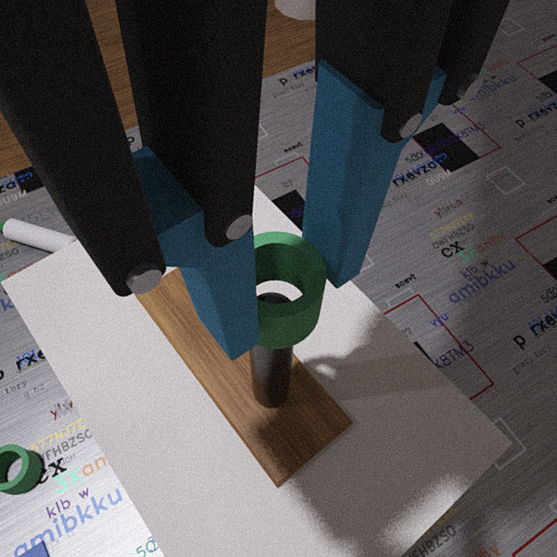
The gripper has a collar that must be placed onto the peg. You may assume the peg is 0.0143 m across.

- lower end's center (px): x=275, y=307
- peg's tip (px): x=271, y=311
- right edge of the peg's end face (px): x=289, y=311
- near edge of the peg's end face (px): x=271, y=327
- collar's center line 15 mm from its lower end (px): x=276, y=279
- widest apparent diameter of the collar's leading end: 89 px
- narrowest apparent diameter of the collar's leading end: 79 px
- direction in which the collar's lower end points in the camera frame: [-0.02, 0.51, 0.86]
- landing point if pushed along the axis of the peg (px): x=275, y=310
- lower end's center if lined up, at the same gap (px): x=271, y=308
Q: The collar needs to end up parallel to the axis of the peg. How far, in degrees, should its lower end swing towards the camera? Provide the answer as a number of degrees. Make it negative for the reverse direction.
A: 0
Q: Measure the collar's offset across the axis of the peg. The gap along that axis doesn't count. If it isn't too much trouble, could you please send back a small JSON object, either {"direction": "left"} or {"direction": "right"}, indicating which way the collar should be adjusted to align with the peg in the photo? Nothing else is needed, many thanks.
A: {"direction": "left"}
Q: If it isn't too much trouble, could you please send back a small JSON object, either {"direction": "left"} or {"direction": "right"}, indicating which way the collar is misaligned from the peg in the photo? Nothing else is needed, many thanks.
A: {"direction": "right"}
